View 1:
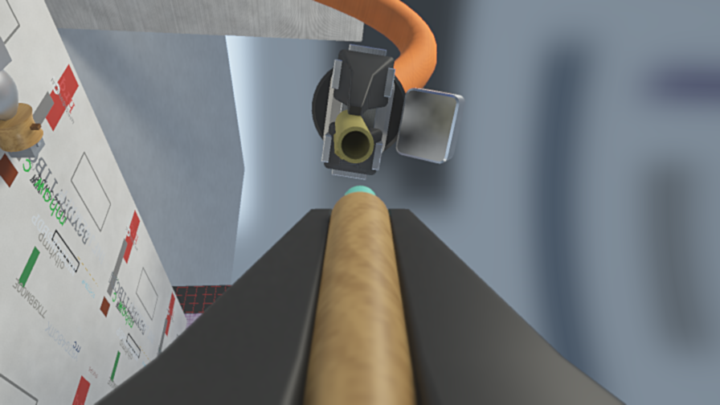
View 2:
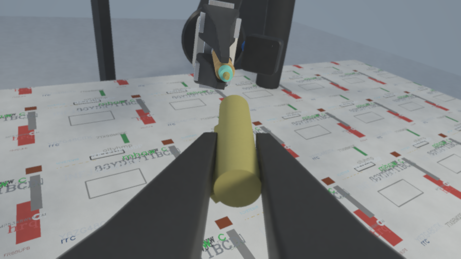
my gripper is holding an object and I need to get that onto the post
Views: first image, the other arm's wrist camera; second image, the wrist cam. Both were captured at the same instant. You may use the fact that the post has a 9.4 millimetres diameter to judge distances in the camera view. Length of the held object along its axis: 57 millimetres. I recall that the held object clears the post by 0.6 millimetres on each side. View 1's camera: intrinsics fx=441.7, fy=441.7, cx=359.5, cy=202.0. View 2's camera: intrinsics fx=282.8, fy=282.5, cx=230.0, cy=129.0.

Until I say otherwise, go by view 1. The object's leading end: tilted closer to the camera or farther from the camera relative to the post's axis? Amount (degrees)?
4 degrees closer
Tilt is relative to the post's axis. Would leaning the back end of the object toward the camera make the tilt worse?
No
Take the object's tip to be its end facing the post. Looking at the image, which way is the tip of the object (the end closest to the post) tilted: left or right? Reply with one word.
right
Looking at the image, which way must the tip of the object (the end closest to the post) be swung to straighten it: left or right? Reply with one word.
left
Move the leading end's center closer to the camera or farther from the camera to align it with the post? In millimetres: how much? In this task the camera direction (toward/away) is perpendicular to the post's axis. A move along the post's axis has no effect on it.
0.6 mm closer
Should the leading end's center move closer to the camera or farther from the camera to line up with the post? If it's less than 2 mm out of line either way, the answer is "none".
none
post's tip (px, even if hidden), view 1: (360, 192)
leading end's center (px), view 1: (355, 145)
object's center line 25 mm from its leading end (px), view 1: (352, 134)
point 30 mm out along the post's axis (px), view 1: (360, 159)
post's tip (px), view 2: (227, 77)
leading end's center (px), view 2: (234, 108)
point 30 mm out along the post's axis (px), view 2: (231, 92)
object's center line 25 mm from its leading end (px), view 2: (235, 134)
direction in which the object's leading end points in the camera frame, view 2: [-0.01, -0.46, 0.89]
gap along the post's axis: 50.5 mm
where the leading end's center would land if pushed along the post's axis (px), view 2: (225, 80)
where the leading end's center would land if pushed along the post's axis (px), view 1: (353, 194)
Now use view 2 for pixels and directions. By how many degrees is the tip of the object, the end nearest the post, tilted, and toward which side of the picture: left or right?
5° to the right
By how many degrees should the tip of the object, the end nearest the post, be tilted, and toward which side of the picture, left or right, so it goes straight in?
5° to the left
